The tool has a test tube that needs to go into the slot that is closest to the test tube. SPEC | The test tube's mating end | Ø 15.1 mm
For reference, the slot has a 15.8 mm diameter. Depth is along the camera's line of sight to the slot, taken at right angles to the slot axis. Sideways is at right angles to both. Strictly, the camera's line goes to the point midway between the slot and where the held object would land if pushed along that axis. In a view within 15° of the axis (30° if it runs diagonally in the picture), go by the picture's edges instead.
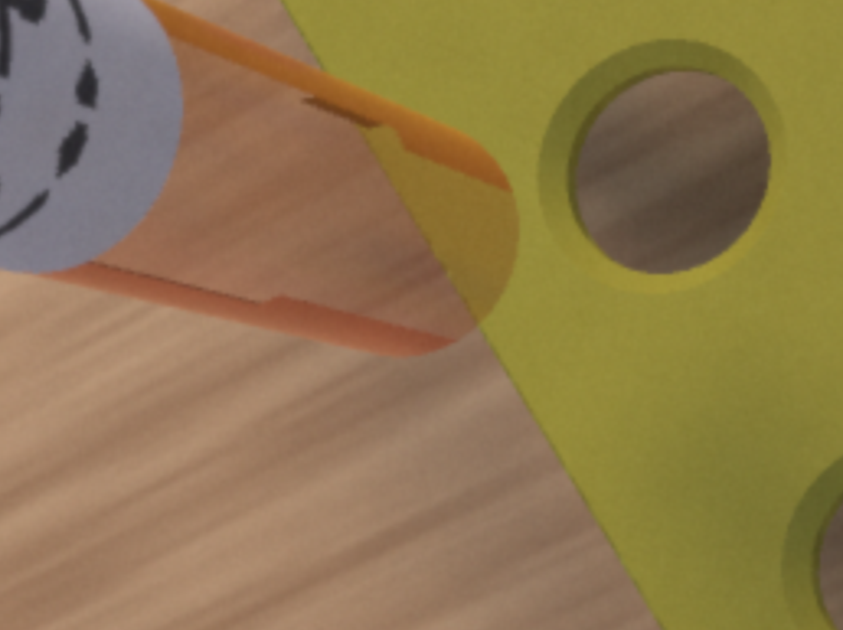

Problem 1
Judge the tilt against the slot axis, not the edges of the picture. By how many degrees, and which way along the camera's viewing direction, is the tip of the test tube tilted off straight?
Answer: 3° away from the camera
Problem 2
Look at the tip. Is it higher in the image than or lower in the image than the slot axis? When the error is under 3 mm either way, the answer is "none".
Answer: lower
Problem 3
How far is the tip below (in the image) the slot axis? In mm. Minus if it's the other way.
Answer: 11.2
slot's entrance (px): [659, 166]
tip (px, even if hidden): [410, 240]
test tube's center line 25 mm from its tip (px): [258, 190]
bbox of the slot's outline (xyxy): [559, 62, 763, 271]
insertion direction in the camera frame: [0.52, 0.02, 0.85]
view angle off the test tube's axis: 21 degrees
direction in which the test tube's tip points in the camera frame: [0.48, 0.00, 0.88]
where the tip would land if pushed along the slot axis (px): [627, 317]
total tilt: 3 degrees
